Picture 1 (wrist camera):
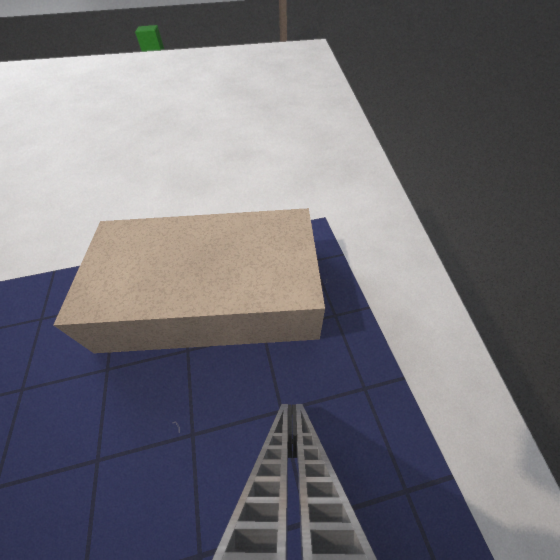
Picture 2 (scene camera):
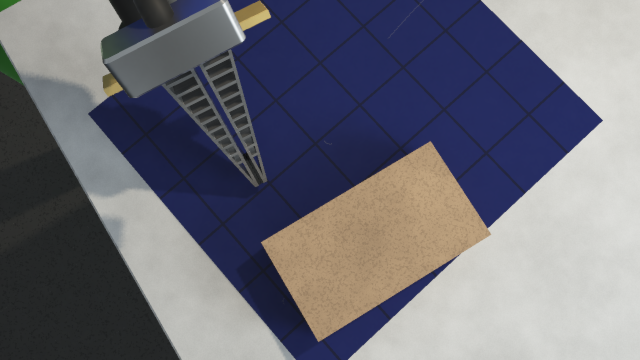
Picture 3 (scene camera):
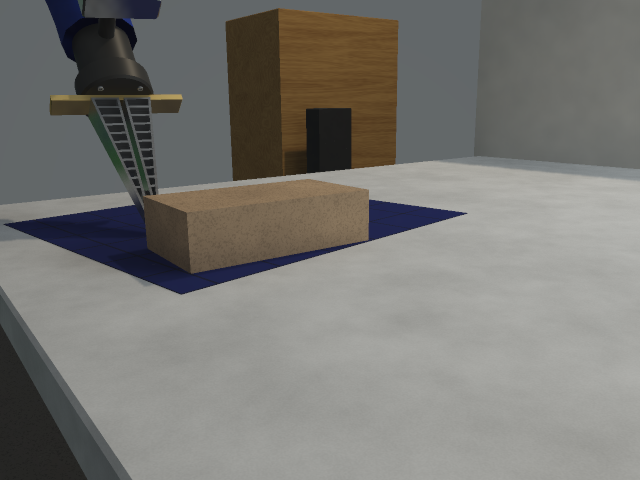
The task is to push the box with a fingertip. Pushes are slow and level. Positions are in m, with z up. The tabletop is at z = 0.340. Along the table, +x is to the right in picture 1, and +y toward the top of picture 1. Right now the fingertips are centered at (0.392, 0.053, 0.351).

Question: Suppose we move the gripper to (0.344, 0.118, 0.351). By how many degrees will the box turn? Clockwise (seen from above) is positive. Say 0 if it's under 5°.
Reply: 0

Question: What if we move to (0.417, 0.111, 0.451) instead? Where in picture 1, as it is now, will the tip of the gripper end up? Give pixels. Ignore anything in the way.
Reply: (356, 181)

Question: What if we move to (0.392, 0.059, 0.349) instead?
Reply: (291, 402)
